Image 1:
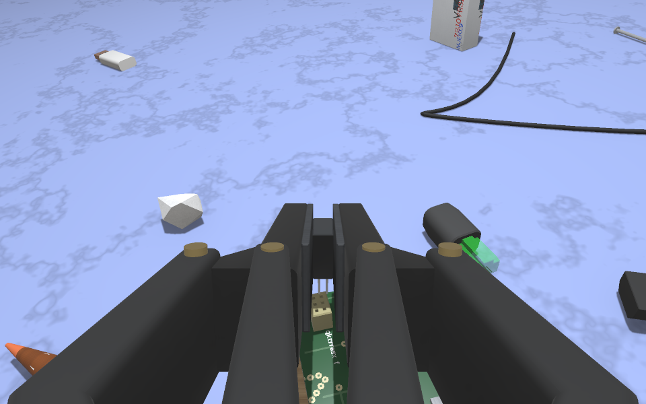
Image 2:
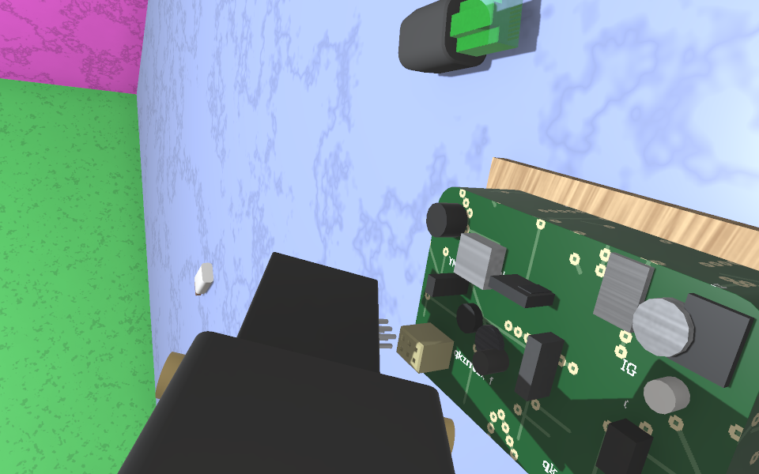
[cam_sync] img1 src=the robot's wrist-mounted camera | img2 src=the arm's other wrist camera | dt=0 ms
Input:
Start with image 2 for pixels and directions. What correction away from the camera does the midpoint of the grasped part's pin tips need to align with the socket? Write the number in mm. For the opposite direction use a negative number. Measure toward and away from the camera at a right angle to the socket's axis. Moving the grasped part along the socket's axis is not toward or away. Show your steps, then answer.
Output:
Image 2: tip at (389, 333), socket at (408, 349)
Image 1: tip at (322, 287), socket at (318, 303)
Let g be the gap along the axis, d the offset away from image 2's camera, and s the offset downward in image 2
s ≈ -3.8 mm
In image 2 it looks 3.4 mm out along the axis: 0.85 g + 0.53 d + 0.01 s = 3.4
In image 1 it looks 1.9 mm across the axis (right is positive): -0.62 d - 0.78 s = 1.9
Solving: g = 3.0 mm, d = 1.7 mm
Answer: -1.7
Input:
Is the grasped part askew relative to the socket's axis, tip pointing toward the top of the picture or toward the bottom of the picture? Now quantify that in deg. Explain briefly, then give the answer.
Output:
Tip at (389, 333)
10 mm back along its center line: (346, 331)
If it were straight, that would be at (348, 338)
The difference has a component of 6.9 px toward the top of the picture
At about 4.9 px/mm, that's 6.9 / 4.9 = 1.4 mm
Its back end leans asin(1.4 / 10) = 8° that way, so its tip points toward the bottom of the picture
Answer: 8° down
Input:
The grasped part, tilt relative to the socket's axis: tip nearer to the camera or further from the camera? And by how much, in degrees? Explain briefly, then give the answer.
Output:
Tip at (389, 333)
10 mm back along its center line: (346, 331)
If it were straight, that would be at (348, 338)
The difference has a component of 1.2 px further from the camera
At about 2.13 px/mm, that's 1.2 / 2.13 = 0.6 mm
Its back end leans asin(0.6 / 10) = 3° that way, so its tip points nearer to the camera
Answer: 3° nearer
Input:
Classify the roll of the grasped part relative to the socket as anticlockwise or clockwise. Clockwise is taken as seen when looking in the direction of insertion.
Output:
Clockwise
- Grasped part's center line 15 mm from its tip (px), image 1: (322, 251)
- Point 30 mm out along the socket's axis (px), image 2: (272, 368)
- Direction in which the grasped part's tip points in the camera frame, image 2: [0.90, 0.11, 0.42]
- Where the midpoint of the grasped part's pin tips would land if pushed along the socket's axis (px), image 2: (401, 332)
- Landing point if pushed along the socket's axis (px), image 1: (323, 293)
